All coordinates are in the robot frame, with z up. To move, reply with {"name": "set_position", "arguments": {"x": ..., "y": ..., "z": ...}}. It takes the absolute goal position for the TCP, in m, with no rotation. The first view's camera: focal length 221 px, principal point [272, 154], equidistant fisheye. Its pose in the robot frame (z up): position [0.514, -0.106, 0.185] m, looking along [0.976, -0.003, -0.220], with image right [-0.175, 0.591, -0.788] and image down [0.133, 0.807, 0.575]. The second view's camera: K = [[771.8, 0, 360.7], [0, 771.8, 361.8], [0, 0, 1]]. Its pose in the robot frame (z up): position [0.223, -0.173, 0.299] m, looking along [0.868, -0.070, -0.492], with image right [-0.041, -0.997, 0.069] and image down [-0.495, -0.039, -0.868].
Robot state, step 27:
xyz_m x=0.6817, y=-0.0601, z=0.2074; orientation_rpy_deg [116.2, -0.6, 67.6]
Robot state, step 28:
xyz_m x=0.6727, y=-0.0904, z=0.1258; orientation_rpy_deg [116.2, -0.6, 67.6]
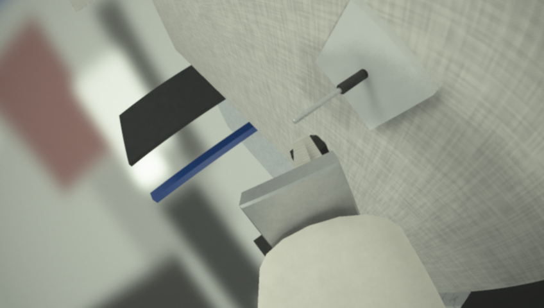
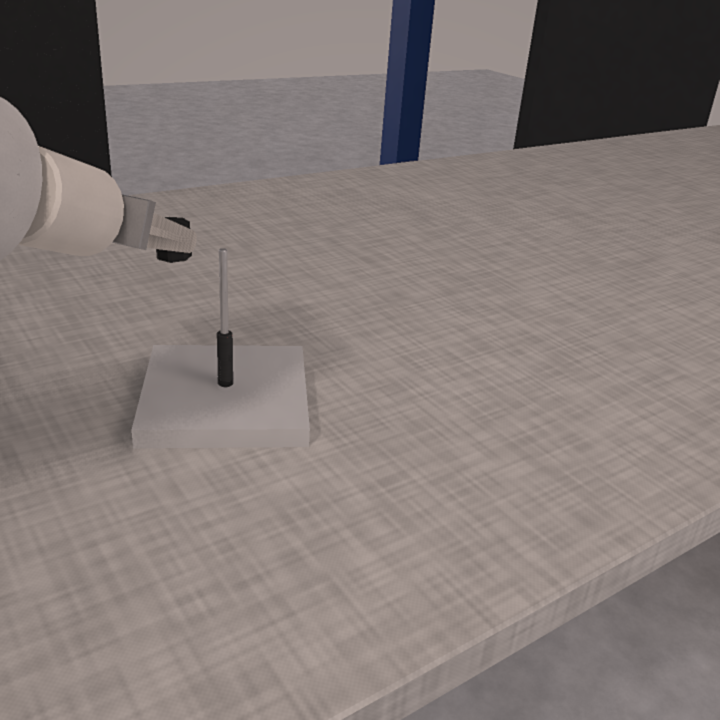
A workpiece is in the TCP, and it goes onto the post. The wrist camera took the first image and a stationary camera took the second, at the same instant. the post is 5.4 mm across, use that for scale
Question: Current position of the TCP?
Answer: x=0.6727, y=-0.0904, z=0.1258
